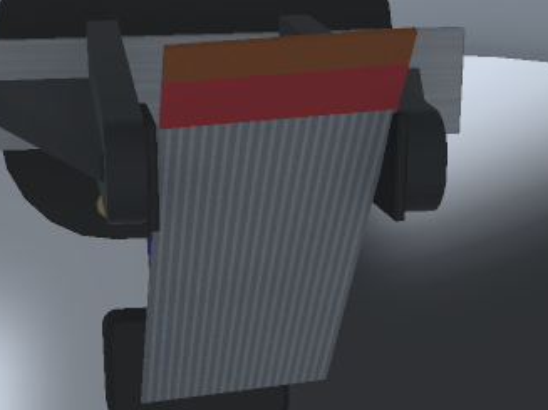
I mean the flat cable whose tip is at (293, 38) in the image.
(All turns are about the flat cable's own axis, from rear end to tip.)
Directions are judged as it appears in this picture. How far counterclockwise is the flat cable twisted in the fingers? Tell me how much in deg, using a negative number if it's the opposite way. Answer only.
7
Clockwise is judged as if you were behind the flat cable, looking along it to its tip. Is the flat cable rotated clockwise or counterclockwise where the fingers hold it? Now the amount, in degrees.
clockwise, 7 degrees
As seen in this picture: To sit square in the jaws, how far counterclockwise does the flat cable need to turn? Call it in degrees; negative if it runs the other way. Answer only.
-7
